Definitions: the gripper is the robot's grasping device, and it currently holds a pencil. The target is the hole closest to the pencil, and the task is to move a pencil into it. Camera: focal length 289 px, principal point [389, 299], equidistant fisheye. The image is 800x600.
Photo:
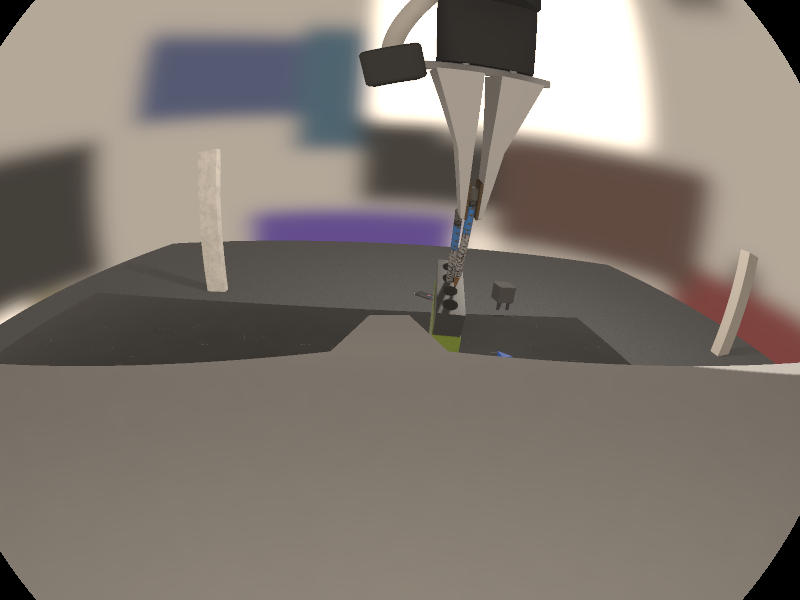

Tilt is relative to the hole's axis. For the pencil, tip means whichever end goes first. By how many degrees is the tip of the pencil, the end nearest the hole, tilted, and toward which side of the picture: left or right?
2° to the left

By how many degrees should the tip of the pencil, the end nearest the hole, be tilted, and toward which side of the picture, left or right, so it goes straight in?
2° to the right

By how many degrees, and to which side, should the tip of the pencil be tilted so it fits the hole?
2° to the right

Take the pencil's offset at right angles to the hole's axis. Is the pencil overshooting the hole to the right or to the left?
right

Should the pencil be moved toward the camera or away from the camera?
toward the camera
